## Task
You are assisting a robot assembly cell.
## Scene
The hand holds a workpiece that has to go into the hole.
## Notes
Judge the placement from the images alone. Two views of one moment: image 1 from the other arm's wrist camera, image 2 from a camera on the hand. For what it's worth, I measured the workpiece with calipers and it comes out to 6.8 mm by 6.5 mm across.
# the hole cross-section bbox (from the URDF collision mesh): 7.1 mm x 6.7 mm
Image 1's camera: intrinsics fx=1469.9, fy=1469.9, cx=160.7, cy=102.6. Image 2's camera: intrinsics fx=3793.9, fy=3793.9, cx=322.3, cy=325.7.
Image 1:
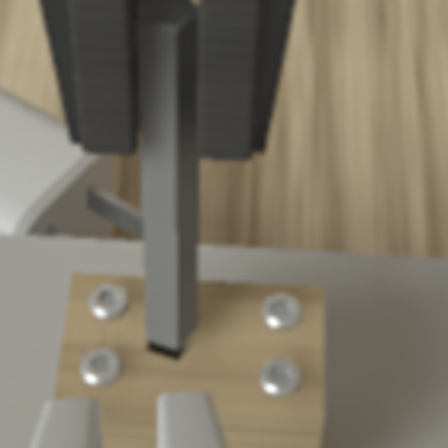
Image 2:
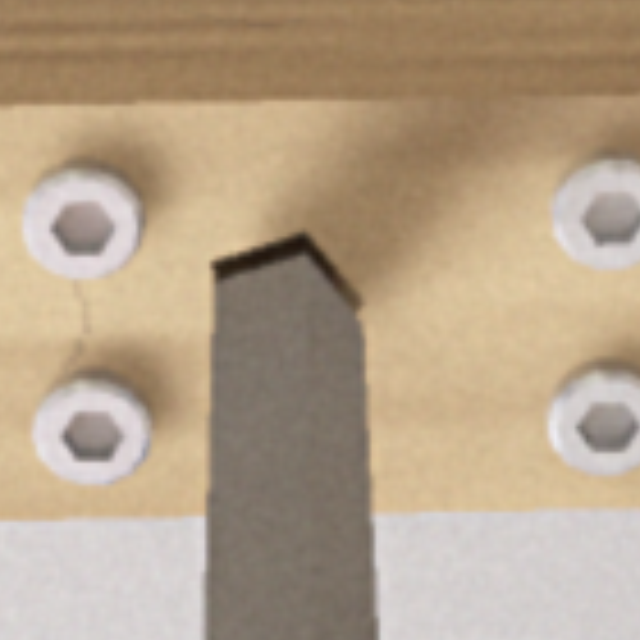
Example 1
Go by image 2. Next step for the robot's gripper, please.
It's lined up and straight, so push it straight in.
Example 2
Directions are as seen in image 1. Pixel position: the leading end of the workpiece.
(169, 329)
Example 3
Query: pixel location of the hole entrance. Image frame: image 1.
(169, 337)
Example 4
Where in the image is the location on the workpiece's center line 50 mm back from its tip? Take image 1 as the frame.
(167, 49)
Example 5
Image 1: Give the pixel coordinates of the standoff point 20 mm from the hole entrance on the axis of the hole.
(170, 241)
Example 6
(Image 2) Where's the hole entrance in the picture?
(280, 304)
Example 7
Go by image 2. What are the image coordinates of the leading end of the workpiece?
(281, 321)
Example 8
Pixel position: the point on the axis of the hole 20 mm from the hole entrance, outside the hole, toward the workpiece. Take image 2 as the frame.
(285, 533)
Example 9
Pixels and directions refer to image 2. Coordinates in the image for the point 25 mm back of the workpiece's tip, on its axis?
(283, 625)
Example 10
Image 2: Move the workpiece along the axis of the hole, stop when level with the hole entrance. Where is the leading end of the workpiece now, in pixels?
(280, 302)
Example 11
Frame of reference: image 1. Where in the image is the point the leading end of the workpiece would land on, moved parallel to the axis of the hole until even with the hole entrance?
(169, 337)
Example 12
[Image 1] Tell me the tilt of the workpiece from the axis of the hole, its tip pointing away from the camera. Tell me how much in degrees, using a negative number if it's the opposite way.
0
